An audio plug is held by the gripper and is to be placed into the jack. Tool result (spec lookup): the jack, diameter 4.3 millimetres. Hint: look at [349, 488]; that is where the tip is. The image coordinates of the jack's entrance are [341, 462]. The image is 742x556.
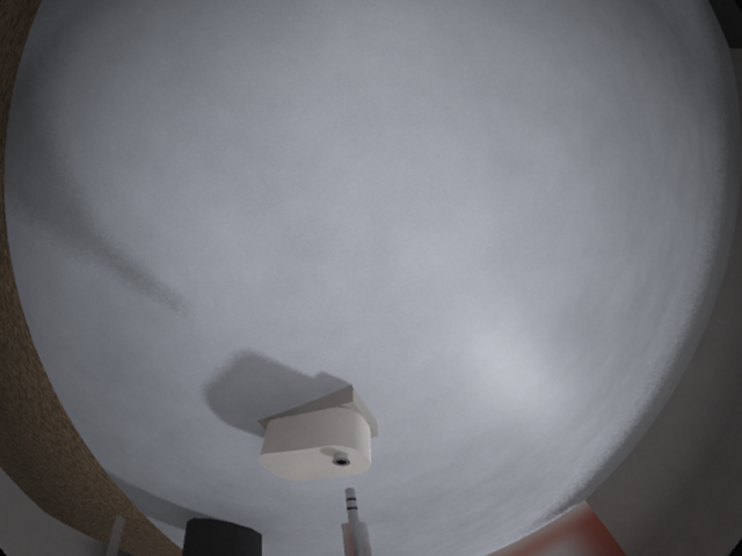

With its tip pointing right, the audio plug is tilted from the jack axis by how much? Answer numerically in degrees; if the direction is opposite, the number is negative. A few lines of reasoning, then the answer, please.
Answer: Tip at [349, 488]
20 mm back along its center line: [356, 540]
If it were straight, that would be at [348, 540]
The difference has a component of 7.6 px right
At about 3.21 px/mm, that's 7.6 / 3.21 = 2.4 mm
Its tail end leans asin(2.4 / 20) = 7° that way, so its tip points left
=> -7
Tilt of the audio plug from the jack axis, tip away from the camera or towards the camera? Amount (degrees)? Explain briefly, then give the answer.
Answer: If it were straight, the audio plug would be seen about 68° from end-on
It's seen about 70° from end-on
Its tail end leans 70 - 68 = 2° away from the camera, so its tip points towards the camera
=> towards, 2°
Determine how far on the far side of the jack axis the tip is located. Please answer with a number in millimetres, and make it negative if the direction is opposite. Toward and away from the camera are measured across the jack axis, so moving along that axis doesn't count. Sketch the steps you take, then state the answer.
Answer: Tip at [349, 488], jack at [341, 462]
Gap along the axis ≈ 16.4 mm
Pushed straight in, it lands at [350, 451]
Its miss has a component of 11.5 px towards the camera
Scale that way ≈ 1.13 px/mm
Offset = 11.5 / 1.13 = 10.2 mm
=> -10.2
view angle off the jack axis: 63°
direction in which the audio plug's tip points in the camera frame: [-0.13, -0.46, 0.88]
